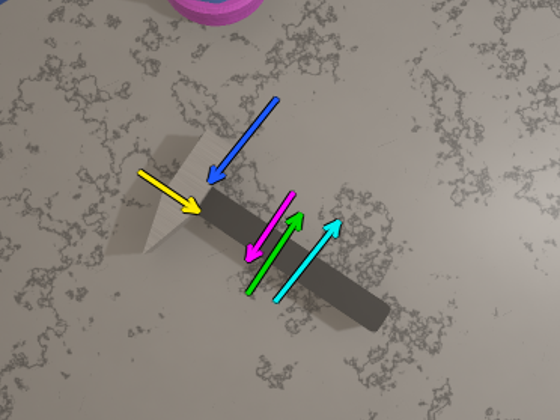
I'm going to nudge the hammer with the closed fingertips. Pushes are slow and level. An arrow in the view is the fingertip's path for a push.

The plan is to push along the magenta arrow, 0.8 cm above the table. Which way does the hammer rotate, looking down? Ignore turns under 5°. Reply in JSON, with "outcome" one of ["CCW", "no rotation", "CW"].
{"outcome": "CW"}
